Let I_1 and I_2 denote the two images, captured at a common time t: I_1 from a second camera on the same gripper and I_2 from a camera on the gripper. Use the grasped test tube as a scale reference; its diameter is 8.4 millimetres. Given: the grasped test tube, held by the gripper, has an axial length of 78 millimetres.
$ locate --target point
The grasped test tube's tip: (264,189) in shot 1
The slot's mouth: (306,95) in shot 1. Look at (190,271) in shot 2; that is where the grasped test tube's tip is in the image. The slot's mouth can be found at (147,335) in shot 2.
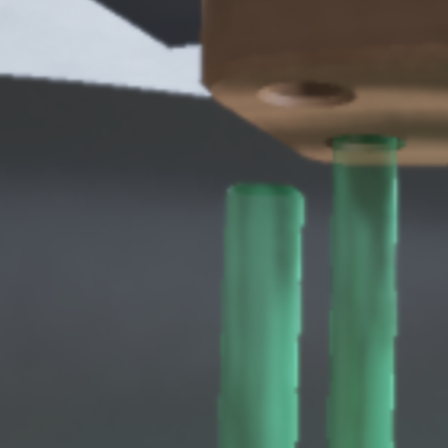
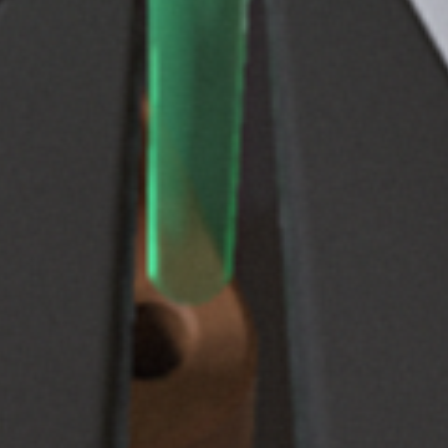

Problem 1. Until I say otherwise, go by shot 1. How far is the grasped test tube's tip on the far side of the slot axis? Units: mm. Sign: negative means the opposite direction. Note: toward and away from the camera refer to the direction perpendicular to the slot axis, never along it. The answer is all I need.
0.3
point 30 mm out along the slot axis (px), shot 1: (302,361)
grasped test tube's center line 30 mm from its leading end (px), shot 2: (196,82)
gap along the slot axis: 10.9 mm
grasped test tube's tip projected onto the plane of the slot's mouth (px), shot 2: (189,330)
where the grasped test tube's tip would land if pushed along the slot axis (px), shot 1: (266,95)
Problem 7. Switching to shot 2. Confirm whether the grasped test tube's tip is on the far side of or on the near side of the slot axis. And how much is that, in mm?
far side, 0.4 mm
